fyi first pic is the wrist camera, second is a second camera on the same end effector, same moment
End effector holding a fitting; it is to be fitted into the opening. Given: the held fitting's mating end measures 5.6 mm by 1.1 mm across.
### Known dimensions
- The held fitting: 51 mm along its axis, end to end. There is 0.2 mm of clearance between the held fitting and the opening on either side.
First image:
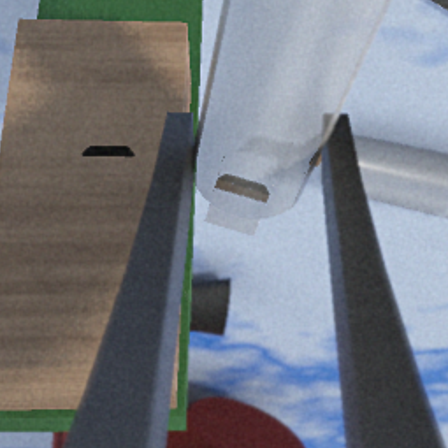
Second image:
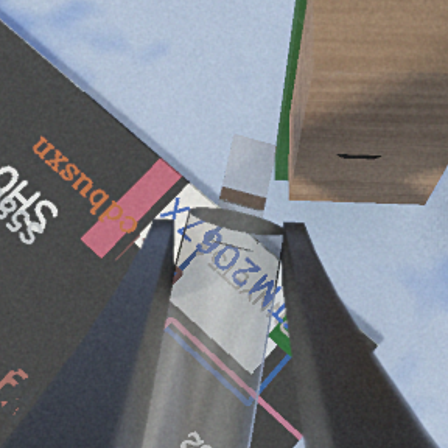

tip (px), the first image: x=230, y=225
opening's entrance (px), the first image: x=108, y=151
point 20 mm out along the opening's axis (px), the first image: x=89, y=50
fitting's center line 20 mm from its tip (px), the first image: x=266, y=115
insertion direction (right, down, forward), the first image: [-0.09, 0.53, 0.84]
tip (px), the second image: x=254, y=140
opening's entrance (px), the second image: x=358, y=156
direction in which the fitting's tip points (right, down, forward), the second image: [0.21, -0.93, 0.30]
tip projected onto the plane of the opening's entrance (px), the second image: x=255, y=120
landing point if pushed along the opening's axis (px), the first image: x=230, y=236
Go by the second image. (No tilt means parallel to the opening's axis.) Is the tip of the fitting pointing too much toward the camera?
Yes
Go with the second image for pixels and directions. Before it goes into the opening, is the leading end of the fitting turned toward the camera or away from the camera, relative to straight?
toward
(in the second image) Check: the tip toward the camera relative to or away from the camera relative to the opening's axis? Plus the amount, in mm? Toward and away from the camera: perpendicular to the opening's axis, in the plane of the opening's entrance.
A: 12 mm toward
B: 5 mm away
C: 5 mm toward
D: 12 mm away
A
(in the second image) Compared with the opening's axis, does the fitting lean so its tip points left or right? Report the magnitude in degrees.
right, 10.5°
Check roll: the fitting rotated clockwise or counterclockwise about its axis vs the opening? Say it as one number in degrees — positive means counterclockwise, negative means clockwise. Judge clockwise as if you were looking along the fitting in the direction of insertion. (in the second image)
-13.3
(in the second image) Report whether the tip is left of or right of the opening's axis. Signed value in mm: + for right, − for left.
-13
